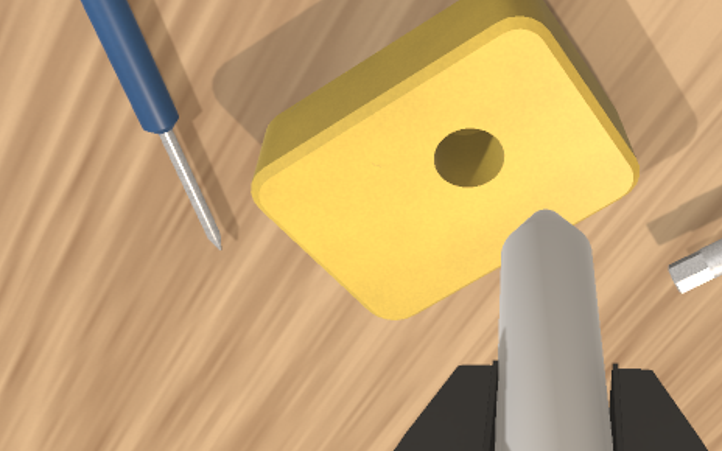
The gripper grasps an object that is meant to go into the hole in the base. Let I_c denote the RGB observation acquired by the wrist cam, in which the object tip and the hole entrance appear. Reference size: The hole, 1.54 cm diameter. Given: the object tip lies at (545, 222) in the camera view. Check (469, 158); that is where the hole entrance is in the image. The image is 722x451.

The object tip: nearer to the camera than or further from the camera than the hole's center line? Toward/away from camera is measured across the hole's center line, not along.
nearer
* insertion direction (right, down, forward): [-0.15, -0.53, 0.84]
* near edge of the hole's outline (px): (464, 128)
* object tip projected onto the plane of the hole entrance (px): (521, 110)
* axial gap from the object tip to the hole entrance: 38.8 mm

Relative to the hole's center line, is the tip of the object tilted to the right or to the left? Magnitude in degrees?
right, 6°
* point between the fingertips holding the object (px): (554, 389)

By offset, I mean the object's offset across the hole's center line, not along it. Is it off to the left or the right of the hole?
right

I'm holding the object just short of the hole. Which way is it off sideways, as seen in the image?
Right.
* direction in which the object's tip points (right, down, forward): [-0.04, -0.54, 0.84]
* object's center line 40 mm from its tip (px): (552, 406)
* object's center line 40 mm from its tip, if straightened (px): (584, 403)
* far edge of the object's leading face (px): (547, 234)
